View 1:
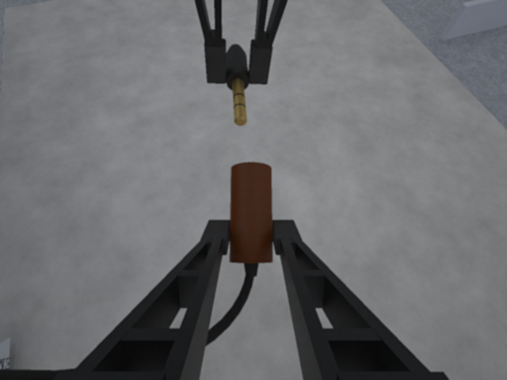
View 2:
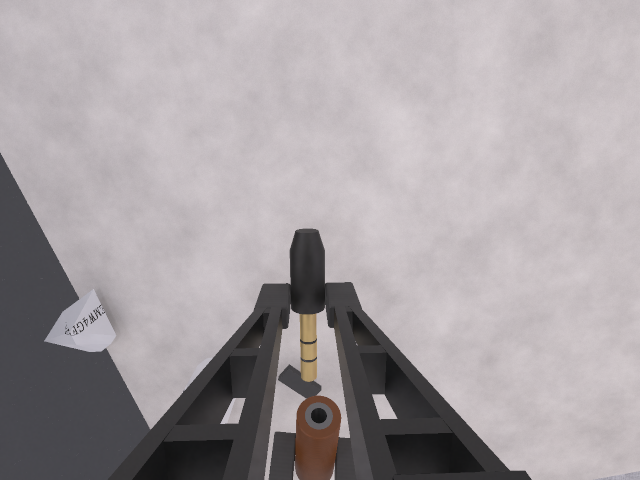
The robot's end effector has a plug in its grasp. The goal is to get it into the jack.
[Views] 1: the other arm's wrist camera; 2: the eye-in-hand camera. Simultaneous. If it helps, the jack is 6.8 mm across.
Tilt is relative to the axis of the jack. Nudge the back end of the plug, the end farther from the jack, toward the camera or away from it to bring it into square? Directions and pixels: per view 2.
Toward the camera

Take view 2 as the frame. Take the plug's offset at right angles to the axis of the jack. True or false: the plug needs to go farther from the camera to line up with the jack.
False

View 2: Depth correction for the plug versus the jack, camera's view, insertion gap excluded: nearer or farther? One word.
nearer

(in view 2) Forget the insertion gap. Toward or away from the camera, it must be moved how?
Toward the camera

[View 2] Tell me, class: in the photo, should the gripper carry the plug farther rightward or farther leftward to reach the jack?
It should carry it farther rightward.

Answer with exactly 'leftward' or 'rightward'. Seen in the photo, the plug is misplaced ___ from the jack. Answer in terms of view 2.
leftward

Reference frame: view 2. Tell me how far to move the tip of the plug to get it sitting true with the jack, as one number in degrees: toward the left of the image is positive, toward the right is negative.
4.1°
